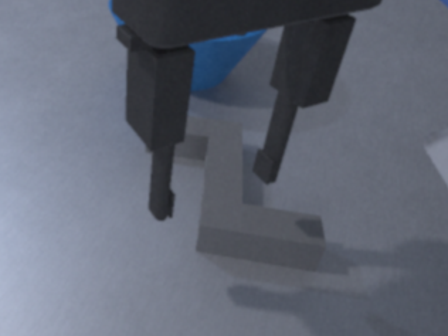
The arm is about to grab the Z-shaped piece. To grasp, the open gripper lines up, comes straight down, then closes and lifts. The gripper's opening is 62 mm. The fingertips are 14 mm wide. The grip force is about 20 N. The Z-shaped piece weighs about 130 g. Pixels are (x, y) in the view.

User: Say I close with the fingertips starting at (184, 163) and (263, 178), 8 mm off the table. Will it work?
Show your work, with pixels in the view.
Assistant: Way in: clear.
The fingers overlap it by 17 mm from their tips.
Width at the pads: 26 mm
Once gripped, the pads press on it head-on.
Weight: about 130 g
Center of mass: (221, 179), 17 mm horizontally from the middle of where it's gripped
The pads can hold that.
Answer: Yes.
